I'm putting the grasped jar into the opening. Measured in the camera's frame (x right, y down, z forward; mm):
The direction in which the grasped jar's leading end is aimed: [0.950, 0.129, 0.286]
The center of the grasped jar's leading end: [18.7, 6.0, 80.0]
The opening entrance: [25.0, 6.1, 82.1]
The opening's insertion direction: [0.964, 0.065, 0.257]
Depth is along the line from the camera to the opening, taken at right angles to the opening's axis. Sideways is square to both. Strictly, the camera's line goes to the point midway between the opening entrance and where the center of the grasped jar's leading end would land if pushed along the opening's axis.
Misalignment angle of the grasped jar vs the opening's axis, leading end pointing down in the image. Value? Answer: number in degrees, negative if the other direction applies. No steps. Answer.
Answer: 4
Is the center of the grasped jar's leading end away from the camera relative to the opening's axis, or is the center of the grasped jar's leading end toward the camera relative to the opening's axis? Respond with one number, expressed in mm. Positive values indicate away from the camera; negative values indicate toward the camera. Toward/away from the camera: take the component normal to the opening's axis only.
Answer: 0
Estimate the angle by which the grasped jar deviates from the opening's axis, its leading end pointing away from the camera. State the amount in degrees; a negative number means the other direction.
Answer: 2
